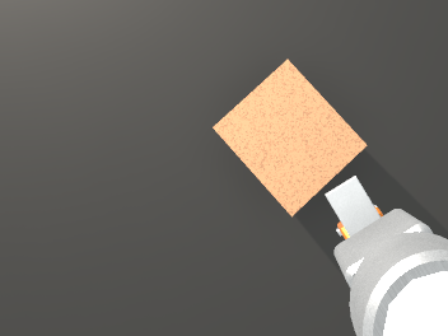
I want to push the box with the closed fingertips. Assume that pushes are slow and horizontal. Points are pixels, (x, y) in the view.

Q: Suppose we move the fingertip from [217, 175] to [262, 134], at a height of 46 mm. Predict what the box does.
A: It slides, and turns clockwise by about 10° (seen from above).
